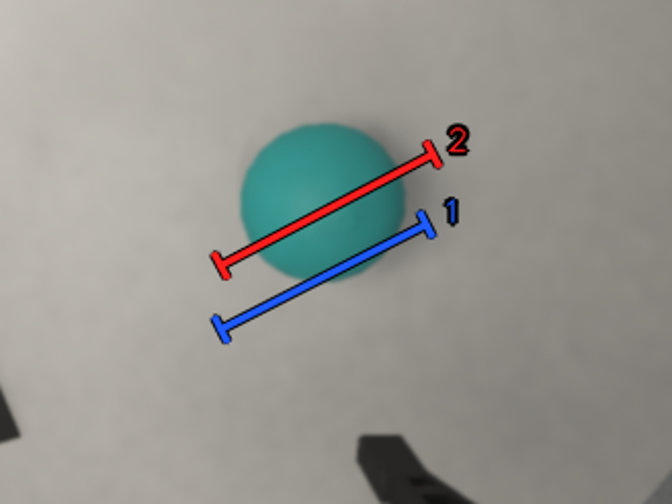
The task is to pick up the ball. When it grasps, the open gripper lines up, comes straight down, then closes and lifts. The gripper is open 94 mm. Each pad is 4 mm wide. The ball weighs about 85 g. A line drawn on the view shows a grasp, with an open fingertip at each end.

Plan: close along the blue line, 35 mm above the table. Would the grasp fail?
Yes.
